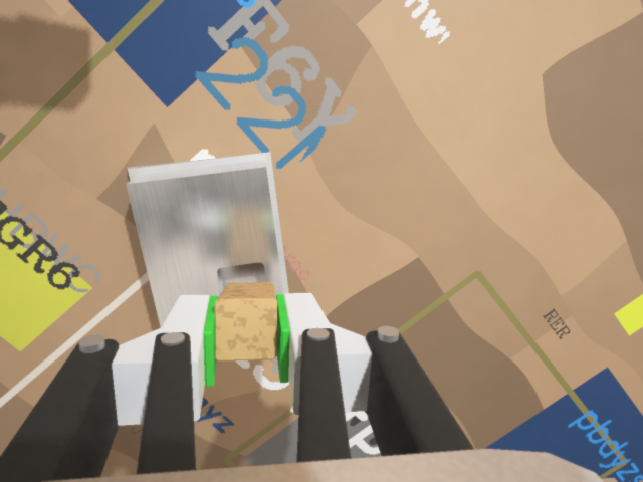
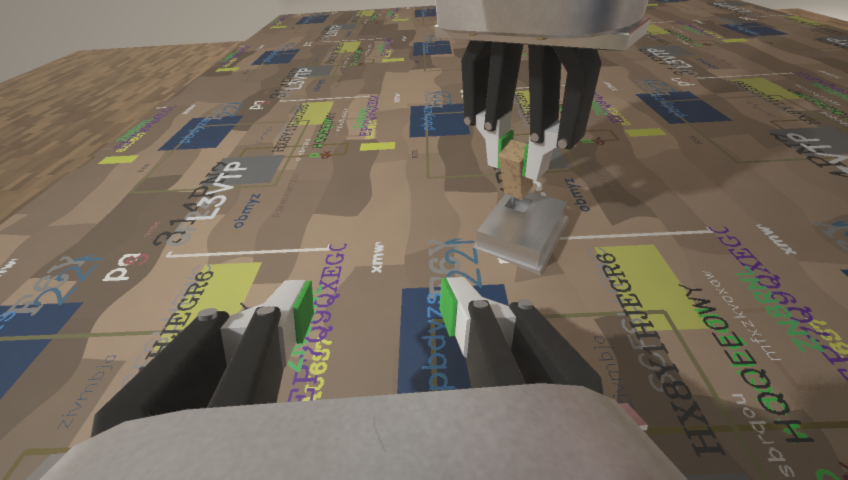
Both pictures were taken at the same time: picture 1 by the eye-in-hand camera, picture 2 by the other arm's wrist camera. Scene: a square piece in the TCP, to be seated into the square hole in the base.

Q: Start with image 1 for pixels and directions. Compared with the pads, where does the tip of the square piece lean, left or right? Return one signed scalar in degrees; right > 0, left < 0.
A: 2
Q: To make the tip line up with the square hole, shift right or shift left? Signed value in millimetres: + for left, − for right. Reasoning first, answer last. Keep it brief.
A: Tip at [250, 305], square hole at [243, 286]
Gap along the axis ≈ 9.7 mm
Pushed straight in, it lands at [250, 292]
Its miss has a component of 6.6 px right
Scale that way ≈ 3.06 px/mm
Offset = 6.6 / 3.06 = 2.2 mm
Answer: 2.2
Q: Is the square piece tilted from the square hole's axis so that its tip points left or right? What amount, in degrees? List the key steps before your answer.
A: Tip at [250, 305]
30 mm back along its center line: [247, 324]
If it were straight, that would be at [251, 359]
The difference has a component of 4.4 px left
At about 4.04 px/mm, that's 4.4 / 4.04 = 1.1 mm
Its back end leans asin(1.1 / 30) = 2° that way, so its tip points right
Answer: right, 2°
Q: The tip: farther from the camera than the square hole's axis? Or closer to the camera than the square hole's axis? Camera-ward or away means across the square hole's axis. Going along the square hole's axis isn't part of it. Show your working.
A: Image 1: tip at [250, 305], square hole at [243, 286]
Image 2: tip at [518, 189], square hole at [518, 203]
Let g be the gap along the axis, d the offset away from image 1's camera, and s the offset to the right in image 1
s ≈ 2.2 mm
In image 1 it looks 6.0 mm out along the axis: 0.41 g + 0.91 d - 0.02 s = 6.0
In image 2 it looks 9.5 mm out along the axis: 0.8 g + 0.54 d + 0.27 s = 9.5
Solving: g = 9.6 mm, d = 2.3 mm
Answer: farther
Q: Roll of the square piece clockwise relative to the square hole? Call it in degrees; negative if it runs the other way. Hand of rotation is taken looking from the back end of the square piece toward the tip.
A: 8
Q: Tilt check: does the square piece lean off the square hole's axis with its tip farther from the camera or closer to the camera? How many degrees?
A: farther, 18°
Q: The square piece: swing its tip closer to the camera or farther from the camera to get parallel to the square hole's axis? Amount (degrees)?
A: closer, 18°
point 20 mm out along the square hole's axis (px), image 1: [243, 314]
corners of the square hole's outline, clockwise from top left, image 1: [216, 268], [263, 261], [269, 303], [224, 310]
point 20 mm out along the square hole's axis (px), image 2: [520, 178]
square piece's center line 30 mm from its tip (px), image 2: [515, 158]
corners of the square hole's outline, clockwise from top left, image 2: [512, 194], [533, 200], [524, 212], [503, 206]
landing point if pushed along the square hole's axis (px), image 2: [517, 200]
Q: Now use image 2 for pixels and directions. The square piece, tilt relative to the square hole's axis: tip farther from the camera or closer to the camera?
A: farther
